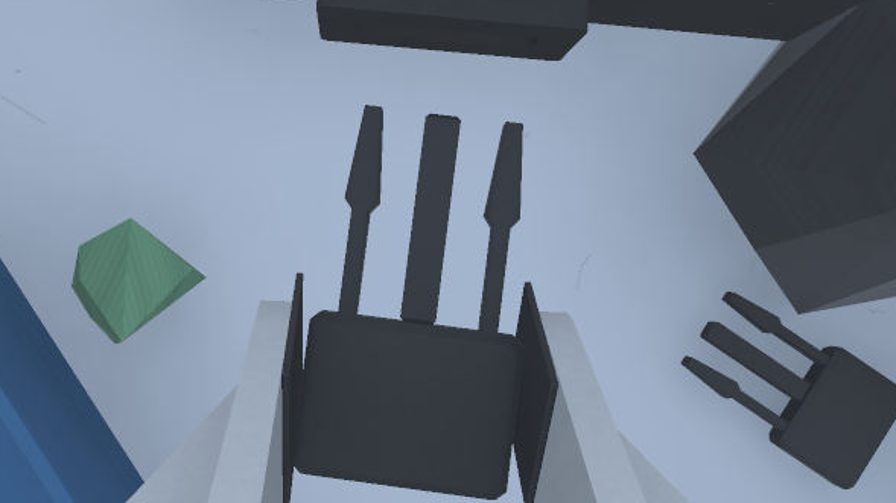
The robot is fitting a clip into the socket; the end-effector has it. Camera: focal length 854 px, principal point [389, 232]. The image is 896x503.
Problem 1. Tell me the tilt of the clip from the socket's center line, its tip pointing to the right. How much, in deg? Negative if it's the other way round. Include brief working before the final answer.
Tip at [443, 117]
30 mm back along its center line: [410, 382]
If it were straight, that would be at [422, 383]
The difference has a component of 12.7 px to the left
At about 8.98 px/mm, that's 12.7 / 8.98 = 1.4 mm
Its rear end leans asin(1.4 / 30) = 3° that way, so its tip points to the right
=> +3
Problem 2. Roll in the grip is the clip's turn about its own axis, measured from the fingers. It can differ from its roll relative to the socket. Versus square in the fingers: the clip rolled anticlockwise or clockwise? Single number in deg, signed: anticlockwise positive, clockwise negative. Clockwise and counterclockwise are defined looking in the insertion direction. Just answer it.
+5
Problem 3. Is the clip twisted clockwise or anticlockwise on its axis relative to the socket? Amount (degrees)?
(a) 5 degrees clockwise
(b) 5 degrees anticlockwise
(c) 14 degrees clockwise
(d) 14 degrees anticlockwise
b
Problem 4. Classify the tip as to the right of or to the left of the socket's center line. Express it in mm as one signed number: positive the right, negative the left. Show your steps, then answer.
Tip at [443, 117], socket at [446, 35]
Gap along the axis ≈ 9.5 mm
Pushed straight in, it lands at [449, 35]
Its miss has a component of 3.1 px to the right
Scale that way ≈ 8.79 px/mm
Offset = 3.1 / 8.79 = 0.4 mm
=> +0.4
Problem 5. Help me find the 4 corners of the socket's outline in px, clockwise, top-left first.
[357, 21], [540, 37], [531, 49], [356, 33]
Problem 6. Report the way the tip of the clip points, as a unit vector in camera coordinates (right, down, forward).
[0.13, -0.99, 0.05]
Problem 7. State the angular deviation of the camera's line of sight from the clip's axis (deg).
79
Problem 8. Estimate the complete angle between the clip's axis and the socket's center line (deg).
3
